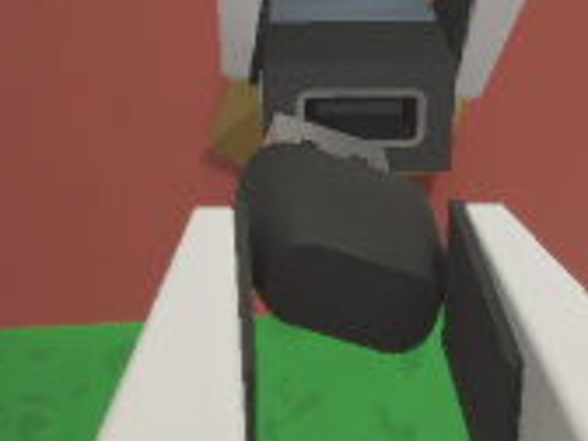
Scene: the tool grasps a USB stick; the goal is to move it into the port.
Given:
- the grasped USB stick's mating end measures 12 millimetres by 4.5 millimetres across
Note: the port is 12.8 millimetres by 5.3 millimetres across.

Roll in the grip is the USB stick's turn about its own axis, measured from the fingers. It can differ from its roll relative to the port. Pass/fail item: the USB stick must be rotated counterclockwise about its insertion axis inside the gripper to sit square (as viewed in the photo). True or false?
True
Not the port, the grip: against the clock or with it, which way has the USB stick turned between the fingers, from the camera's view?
with
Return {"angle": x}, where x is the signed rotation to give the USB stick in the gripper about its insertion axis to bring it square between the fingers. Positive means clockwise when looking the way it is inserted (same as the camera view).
{"angle": -19.8}
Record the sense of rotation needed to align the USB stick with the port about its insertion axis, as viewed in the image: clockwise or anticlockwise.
anticlockwise
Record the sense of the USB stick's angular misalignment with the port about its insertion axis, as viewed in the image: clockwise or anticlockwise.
clockwise
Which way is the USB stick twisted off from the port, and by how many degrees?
Clockwise, 19.8°
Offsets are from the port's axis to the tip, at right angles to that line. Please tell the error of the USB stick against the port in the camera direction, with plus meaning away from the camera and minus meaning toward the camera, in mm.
-2.5 mm
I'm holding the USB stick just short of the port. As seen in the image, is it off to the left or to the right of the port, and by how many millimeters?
To the left, 4.8 mm
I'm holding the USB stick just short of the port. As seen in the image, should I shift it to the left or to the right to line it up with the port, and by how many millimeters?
To the right, 4.8 mm
